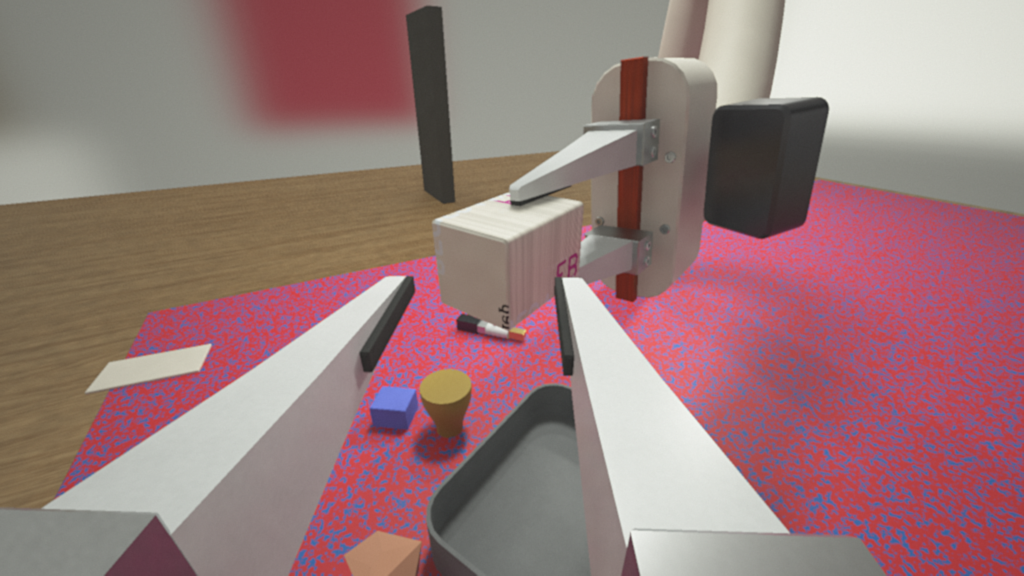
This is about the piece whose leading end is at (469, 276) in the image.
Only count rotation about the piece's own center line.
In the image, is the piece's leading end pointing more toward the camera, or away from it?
toward

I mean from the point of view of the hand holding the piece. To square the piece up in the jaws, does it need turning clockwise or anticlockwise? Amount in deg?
clockwise, 5°

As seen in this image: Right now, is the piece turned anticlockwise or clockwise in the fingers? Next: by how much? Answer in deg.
clockwise, 5°
